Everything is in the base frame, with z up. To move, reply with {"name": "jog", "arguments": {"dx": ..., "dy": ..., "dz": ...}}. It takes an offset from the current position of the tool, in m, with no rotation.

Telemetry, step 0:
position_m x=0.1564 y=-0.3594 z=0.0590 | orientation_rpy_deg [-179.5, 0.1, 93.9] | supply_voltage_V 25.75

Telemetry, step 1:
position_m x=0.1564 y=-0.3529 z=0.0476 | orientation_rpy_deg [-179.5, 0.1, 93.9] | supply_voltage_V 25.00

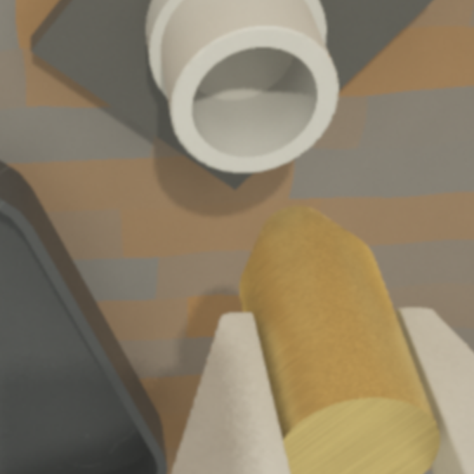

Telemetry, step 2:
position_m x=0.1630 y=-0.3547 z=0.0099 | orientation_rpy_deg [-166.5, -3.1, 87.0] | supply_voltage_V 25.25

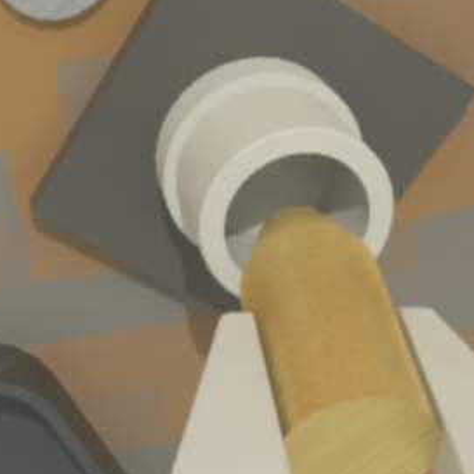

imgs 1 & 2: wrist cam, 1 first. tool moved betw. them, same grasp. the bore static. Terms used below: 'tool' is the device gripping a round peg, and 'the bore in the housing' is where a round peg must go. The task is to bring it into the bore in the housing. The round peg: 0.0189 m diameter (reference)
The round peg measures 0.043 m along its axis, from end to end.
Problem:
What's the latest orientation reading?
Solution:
[-166.5, -3.1, 87.0]
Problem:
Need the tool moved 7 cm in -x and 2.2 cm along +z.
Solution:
{"name": "jog", "arguments": {"dx": -0.0700, "dy": 0.0000, "dz": 0.0220}}
